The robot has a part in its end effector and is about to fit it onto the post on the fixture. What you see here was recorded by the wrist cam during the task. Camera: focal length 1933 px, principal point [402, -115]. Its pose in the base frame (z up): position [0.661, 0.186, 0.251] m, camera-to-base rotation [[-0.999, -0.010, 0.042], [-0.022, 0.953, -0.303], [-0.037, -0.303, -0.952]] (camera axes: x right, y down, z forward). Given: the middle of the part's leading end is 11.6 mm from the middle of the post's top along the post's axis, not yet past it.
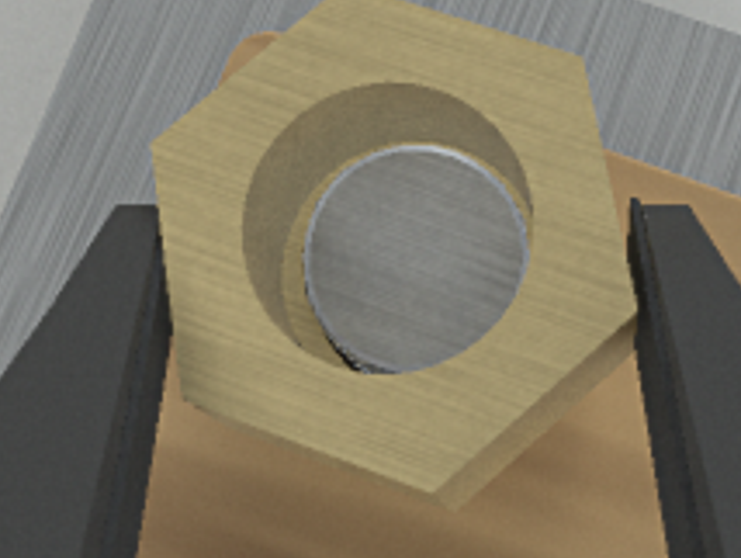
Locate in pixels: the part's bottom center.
[412, 270]

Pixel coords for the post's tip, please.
[415, 256]

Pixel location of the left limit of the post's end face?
[309, 256]

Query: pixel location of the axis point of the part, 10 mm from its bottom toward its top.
[397, 244]

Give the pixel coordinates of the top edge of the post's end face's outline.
[415, 150]

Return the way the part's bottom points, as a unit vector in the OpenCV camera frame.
[0.11, 0.38, 0.92]

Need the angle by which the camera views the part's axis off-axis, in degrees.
13

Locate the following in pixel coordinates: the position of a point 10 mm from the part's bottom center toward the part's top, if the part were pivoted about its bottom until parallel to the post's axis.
[408, 255]

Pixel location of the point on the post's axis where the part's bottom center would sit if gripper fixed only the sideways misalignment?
[411, 238]

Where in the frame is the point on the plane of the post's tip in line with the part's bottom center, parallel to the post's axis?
[416, 286]

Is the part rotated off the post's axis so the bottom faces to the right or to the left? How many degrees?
4° right

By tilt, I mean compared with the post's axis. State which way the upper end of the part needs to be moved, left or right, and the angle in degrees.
Right, 4 degrees

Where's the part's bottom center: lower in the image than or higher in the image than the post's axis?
lower

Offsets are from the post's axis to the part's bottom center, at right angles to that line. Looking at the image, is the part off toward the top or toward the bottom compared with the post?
It's off toward the bottom of the image.

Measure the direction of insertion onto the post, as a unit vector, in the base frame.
[0.00, 0.00, -1.00]

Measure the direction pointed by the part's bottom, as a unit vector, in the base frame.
[-0.08, 0.08, -0.99]

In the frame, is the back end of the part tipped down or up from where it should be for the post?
up

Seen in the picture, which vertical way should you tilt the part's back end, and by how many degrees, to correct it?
Down, 5°

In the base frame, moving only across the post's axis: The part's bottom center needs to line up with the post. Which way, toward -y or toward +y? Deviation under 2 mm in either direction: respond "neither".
-y

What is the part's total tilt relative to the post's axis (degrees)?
6
